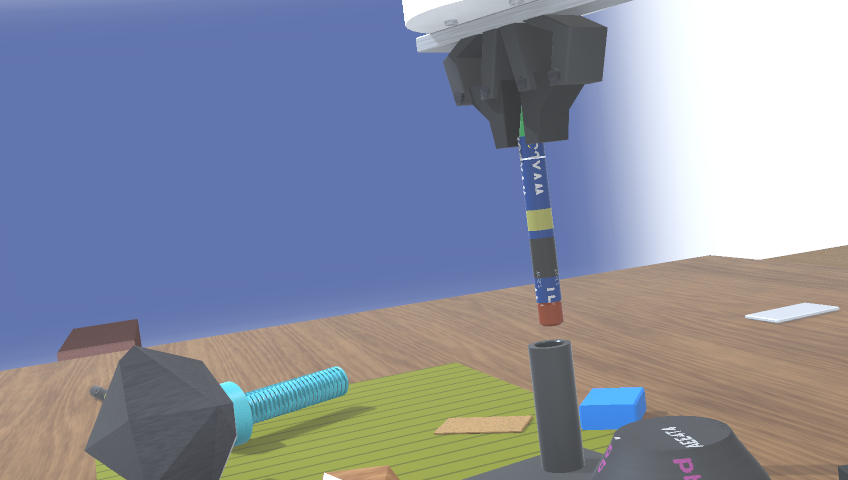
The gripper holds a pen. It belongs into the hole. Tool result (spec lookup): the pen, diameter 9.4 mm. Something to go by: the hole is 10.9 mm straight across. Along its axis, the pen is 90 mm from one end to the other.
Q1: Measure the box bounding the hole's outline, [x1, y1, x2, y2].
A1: [534, 340, 563, 347]
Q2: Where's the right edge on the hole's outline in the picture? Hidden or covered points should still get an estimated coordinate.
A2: (563, 342)
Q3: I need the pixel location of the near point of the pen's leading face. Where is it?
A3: (552, 326)
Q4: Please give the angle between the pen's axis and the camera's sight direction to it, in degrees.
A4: 81°
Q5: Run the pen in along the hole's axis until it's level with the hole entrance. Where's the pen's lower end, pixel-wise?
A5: (553, 342)
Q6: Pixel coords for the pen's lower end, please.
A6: (551, 324)
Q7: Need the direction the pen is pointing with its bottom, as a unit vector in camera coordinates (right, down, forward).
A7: [0.12, 0.99, 0.06]
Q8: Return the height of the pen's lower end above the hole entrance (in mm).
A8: 6.9 mm
